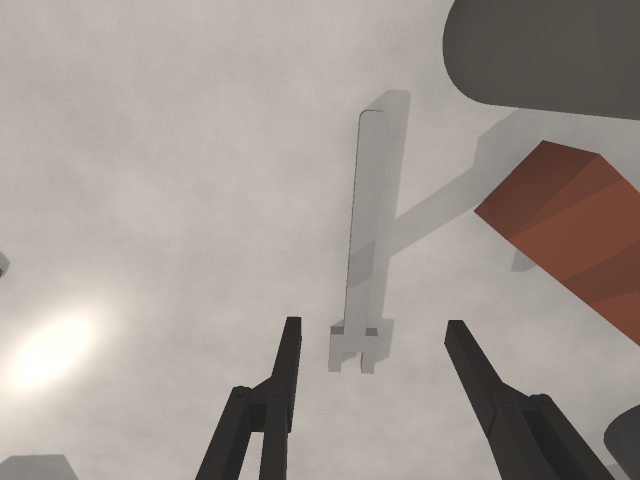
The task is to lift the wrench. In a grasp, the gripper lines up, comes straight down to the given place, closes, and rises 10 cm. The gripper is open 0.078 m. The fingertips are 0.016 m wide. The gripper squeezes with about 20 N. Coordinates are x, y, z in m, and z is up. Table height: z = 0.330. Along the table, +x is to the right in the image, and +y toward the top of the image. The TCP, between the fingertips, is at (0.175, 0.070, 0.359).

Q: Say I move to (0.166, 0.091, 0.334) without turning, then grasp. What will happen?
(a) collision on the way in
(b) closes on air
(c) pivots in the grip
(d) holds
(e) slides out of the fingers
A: d

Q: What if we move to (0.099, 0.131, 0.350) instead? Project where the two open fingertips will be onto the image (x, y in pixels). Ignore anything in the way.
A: (149, 216) and (305, 218)

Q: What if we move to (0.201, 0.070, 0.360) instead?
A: (350, 331) and (497, 334)

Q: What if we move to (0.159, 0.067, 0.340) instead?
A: (277, 312) and (408, 314)

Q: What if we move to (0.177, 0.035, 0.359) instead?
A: (307, 377) and (441, 381)
